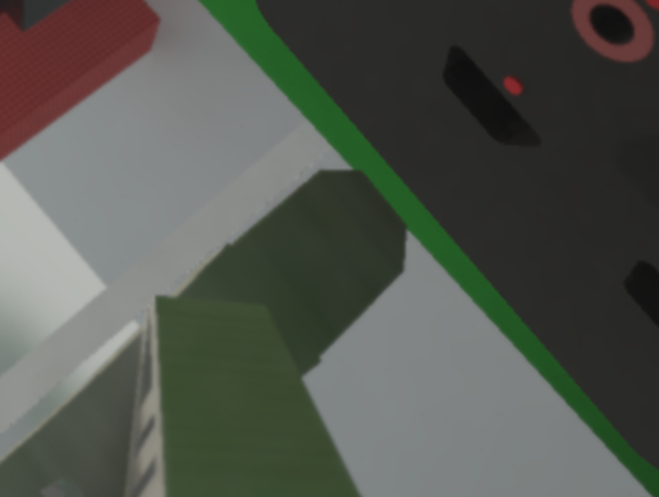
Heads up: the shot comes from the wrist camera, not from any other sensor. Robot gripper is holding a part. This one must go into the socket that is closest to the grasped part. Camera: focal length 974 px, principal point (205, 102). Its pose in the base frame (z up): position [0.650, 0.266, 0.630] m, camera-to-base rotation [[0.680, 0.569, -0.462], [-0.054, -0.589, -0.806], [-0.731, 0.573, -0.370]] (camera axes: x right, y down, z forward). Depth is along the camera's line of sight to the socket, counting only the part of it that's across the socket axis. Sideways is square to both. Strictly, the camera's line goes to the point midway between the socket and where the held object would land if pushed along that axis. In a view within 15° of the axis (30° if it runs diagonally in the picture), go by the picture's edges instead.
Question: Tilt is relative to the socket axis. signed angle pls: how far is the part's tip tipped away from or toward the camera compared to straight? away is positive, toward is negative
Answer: +13.1°

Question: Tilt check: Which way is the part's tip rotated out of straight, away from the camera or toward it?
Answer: The tip is rotated 13.1° away from the camera.

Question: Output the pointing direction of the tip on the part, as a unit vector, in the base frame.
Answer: [-0.07, -0.21, -0.97]

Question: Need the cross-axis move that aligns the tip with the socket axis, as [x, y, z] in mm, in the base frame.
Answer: [-0.1, 0.1, 0.0]

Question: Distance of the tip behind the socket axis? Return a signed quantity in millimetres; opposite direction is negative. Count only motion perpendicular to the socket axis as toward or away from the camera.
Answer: 0.1

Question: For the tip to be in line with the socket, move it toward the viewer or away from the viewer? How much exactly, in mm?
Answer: toward, 0.1 mm

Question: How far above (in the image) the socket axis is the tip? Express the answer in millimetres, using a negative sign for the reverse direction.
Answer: -0.1

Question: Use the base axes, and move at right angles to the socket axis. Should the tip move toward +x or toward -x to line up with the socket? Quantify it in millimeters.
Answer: -x, 0.1 mm

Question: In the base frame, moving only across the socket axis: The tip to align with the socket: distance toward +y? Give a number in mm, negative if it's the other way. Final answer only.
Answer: 0.1

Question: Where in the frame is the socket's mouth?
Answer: (484, 102)

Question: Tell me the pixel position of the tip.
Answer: (376, 203)

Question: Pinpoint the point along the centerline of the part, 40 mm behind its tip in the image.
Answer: (77, 477)

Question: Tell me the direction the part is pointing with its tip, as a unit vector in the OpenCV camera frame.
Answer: [0.68, -0.47, 0.57]

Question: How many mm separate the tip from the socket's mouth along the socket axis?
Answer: 17.5 mm

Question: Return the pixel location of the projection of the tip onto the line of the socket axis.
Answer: (375, 202)

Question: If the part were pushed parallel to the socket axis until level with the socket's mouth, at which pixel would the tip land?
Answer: (484, 103)
